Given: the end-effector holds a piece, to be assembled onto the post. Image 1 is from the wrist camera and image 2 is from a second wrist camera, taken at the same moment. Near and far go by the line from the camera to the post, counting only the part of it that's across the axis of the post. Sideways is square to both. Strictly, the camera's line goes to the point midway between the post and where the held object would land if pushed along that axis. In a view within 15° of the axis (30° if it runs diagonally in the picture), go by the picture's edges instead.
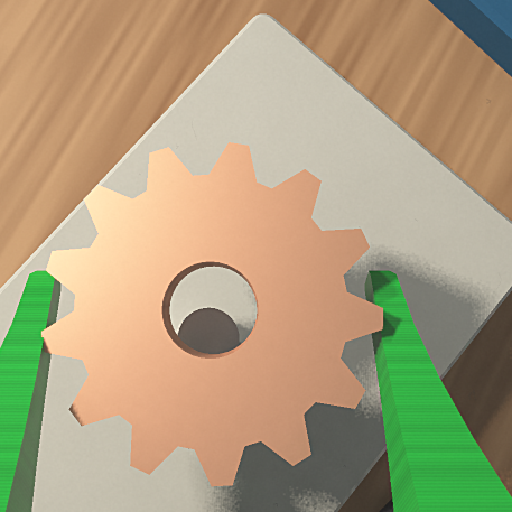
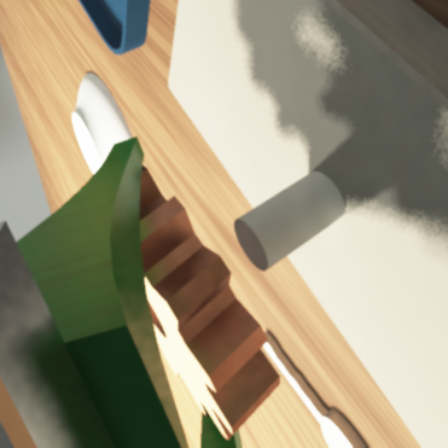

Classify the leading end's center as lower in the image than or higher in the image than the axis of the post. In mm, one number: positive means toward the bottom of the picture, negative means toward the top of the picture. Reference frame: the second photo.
-2.6

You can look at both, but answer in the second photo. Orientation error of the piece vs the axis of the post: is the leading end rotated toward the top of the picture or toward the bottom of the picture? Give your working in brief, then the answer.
Leading end at [188, 266]
10 mm back along its center line: [145, 303]
If it were straight, that would be at [142, 296]
The difference has a component of 6.9 px toward the bottom of the picture
At about 6.17 px/mm, that's 6.9 / 6.17 = 1.1 mm
Its back end leans asin(1.1 / 10) = 6° that way, so its leading end points toward the top of the picture
Answer: Up

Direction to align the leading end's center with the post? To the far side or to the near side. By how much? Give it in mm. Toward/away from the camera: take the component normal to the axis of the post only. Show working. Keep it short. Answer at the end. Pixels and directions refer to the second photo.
Leading end at [188, 266], post at [250, 244]
Gap along the axis ≈ 11.6 mm
Pushed straight on, it lands at [237, 235]
Its miss has a component of 6.2 px to the far side
Scale that way ≈ 1.8 px/mm
Offset = 6.2 / 1.8 = 3.4 mm
Answer: Near side, 3.4 mm
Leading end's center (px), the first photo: [213, 309]
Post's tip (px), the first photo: [208, 338]
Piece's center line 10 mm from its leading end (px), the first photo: [209, 309]
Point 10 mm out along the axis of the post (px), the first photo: [212, 338]
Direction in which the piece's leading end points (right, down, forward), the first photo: [0.05, 0.10, 0.99]
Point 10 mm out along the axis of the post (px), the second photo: [207, 273]
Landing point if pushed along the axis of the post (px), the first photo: [208, 312]
